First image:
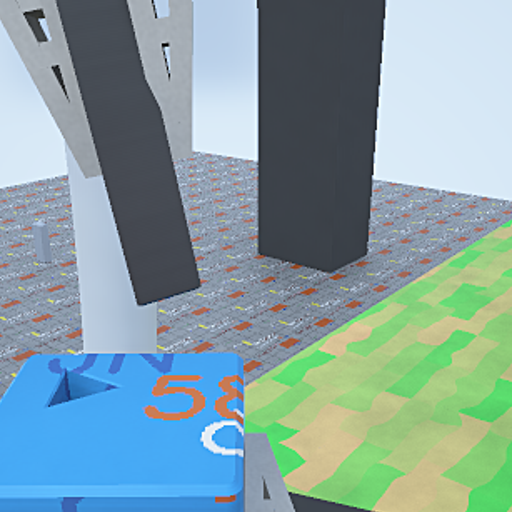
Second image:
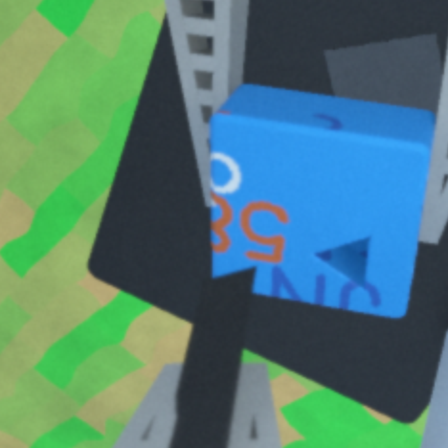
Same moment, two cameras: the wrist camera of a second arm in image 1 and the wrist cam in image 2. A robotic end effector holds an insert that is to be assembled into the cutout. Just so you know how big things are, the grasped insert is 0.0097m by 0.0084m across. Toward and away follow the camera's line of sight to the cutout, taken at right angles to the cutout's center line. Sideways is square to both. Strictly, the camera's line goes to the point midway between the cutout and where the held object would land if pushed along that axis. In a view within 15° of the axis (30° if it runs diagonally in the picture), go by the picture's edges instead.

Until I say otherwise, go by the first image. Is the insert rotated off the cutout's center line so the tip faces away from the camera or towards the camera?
Towards
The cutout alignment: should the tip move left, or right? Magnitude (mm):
14.6 mm left
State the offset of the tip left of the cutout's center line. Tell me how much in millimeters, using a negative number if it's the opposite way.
-14.6
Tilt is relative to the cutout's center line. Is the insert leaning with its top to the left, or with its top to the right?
Top to the left
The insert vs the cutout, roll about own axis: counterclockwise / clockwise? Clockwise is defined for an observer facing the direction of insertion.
Clockwise
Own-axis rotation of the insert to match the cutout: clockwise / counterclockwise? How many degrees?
6.8 degrees counterclockwise
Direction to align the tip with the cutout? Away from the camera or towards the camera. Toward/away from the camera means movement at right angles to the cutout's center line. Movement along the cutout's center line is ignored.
Away
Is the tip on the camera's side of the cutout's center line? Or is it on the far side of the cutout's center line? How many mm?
7.9 mm to the camera's side
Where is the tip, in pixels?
(165, 293)
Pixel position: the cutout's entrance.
(78, 386)
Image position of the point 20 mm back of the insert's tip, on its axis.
(130, 156)
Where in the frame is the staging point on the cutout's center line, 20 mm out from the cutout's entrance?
(62, 272)
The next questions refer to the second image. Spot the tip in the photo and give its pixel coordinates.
(237, 283)
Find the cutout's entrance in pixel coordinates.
(348, 261)
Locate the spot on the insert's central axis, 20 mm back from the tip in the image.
(220, 374)
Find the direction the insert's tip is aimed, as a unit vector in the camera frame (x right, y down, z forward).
[0.00, -0.59, 0.81]
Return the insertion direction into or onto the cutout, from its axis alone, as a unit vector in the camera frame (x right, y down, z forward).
[0.18, -0.50, 0.85]
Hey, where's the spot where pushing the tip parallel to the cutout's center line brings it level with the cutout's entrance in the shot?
(266, 227)
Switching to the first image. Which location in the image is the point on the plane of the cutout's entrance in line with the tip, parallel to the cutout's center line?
(172, 400)
